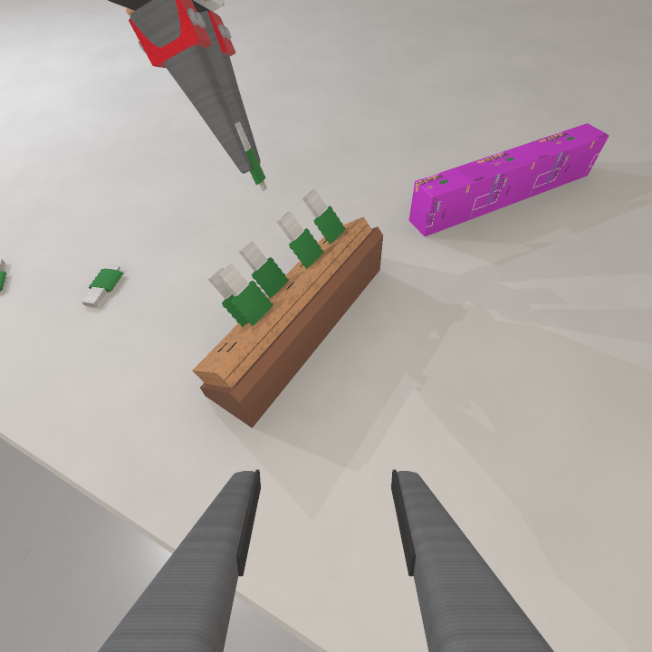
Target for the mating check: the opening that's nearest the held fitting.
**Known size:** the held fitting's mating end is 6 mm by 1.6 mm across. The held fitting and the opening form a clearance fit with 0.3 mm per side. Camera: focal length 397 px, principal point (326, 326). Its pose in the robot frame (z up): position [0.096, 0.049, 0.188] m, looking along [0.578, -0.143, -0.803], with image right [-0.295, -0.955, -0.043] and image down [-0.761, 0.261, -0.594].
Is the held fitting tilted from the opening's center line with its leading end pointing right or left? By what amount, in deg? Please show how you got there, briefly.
Leading end at (264, 189)
30 mm back along its center line: (238, 132)
If it were straight, that would be at (228, 138)
The difference has a component of 12.2 px right
At about 1.99 px/mm, that's 12.2 / 1.99 = 6.1 mm
Its tail end leans asin(6.1 / 30) = 12° that way, so its leading end points left
Answer: Left, 12 deg
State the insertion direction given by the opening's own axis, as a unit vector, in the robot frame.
[-0.50, -0.40, -0.76]
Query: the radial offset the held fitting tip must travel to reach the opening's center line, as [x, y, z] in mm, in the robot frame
[-2.5, 6.4, -1.7]
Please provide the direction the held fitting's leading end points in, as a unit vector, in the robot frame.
[-0.41, -0.21, -0.89]
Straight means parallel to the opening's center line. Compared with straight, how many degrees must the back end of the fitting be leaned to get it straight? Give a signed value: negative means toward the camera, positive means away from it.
+8°
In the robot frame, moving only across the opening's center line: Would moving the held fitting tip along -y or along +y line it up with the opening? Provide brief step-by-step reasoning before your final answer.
Move right ≈ -6.9 mm, along [0.18, -0.91, 0.37]
Move farther from the camera ≈ -1.5 mm, along [0.85, -0.05, -0.53]
y: -6.9 × -0.91 + -1.5 × -0.05 = 6.4 mm
Answer: +y
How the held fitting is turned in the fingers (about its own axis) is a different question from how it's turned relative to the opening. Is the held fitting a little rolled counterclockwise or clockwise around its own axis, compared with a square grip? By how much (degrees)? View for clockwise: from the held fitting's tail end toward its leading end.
Unclear from this view: probably between 14 deg clockwise and 28 deg counterclockwise. A closer look or another angle would help.
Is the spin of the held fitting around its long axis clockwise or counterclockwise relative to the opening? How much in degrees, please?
Can't tell exactly from this view: probably between 29 deg counterclockwise and 71 deg counterclockwise. A closer look or another angle would help.
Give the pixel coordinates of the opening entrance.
(303, 263)
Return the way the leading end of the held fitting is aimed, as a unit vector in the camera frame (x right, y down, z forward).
[0.36, 0.78, 0.51]
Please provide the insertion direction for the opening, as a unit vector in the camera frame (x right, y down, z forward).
[0.57, 0.73, 0.38]
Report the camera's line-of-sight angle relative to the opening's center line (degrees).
77 deg
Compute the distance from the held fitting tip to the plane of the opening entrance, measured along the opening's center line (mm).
44.7 mm
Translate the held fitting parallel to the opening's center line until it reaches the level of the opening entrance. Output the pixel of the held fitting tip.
(313, 255)
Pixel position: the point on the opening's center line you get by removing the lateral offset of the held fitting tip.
(254, 197)
